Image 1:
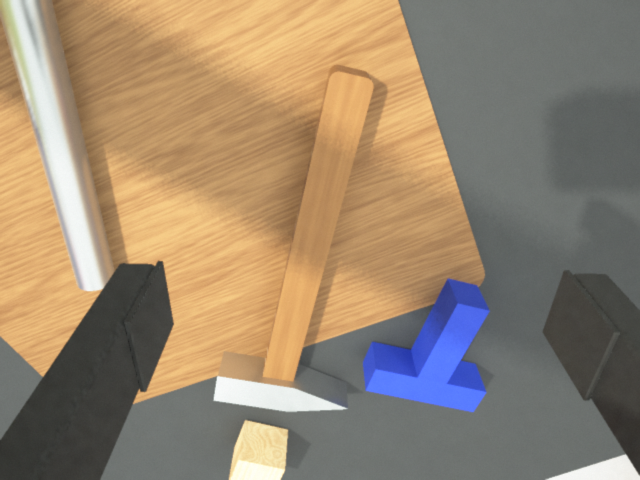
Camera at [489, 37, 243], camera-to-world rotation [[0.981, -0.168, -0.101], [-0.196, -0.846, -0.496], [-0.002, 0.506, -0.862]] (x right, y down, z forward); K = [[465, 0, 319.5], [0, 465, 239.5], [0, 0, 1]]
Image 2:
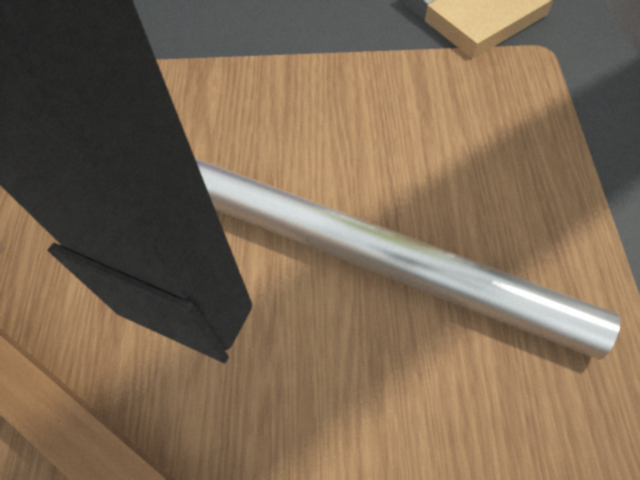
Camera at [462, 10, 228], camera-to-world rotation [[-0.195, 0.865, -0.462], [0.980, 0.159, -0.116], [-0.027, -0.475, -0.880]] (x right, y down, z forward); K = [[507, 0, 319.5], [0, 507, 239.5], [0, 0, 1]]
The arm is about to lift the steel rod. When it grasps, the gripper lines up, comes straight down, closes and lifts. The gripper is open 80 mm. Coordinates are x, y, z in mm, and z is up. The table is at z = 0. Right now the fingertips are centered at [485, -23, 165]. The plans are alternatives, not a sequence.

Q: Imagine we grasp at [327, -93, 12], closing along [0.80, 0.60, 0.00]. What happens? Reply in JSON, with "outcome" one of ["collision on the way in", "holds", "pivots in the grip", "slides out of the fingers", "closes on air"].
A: {"outcome": "slides out of the fingers"}

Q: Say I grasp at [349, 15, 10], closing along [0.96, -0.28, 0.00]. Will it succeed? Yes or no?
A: Yes

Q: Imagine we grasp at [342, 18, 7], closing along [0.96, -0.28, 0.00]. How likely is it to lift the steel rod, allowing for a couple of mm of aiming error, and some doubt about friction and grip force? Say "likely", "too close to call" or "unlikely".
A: likely
